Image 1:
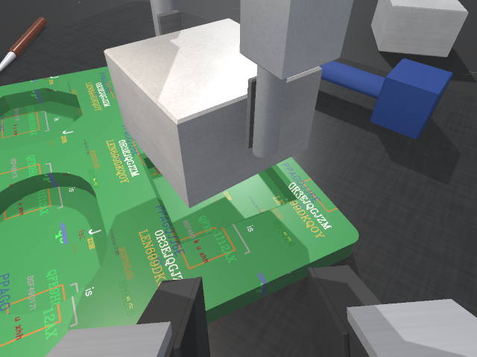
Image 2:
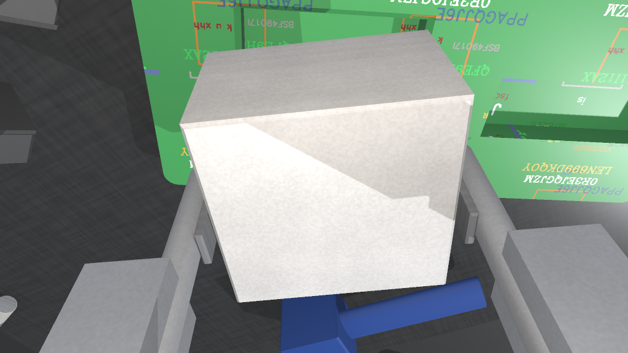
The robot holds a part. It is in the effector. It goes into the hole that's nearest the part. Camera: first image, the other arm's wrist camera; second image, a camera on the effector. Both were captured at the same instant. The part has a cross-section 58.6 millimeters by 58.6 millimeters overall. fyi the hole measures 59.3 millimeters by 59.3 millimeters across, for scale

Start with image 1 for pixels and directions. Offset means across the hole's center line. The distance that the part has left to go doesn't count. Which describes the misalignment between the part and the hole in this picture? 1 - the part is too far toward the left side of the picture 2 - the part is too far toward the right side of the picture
1
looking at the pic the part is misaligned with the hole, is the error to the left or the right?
to the left
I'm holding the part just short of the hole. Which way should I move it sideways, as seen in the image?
Right.
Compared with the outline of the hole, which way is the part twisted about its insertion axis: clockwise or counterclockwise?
It's twisted counterclockwise.
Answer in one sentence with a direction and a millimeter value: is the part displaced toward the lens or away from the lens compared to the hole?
It is displaced 2.5 mm toward the lens.
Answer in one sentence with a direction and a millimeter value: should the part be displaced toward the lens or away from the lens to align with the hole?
It should be displaced 2.5 mm away from the lens.
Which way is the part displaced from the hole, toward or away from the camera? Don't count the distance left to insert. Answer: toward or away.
toward
